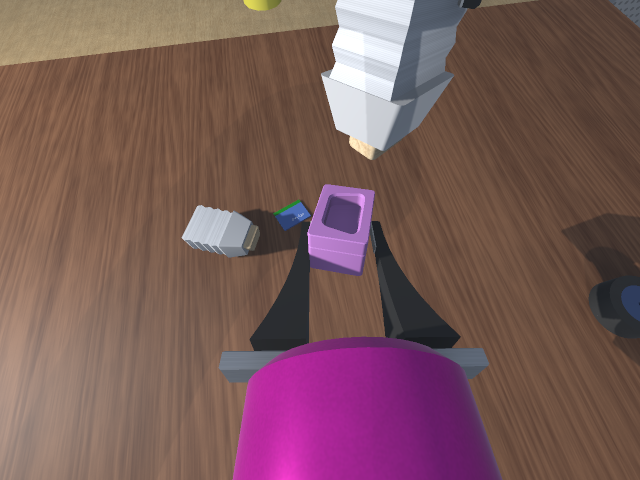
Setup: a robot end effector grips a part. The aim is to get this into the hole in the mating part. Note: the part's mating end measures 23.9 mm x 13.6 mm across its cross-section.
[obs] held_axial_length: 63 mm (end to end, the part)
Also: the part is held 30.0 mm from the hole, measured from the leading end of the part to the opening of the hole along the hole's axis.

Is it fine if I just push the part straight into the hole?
No. Swing the part's tail end 4 degrees left, pivoting on its tip. Roll it 28 degrees counterclockwise, as seen from its tail end. Shift the part 9.7 mm left and 7.9 mm toward the camera. Then push it straight in.
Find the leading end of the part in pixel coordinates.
(374, 142)
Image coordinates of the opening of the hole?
(343, 210)
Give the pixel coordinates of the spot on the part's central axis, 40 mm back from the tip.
(404, 15)
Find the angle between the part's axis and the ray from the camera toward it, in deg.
62 degrees
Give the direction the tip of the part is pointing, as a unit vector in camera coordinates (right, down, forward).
[-0.08, 0.66, 0.75]
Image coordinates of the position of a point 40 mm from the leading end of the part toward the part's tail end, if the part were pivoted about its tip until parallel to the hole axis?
(394, 14)
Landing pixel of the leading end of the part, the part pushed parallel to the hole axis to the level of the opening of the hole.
(365, 201)
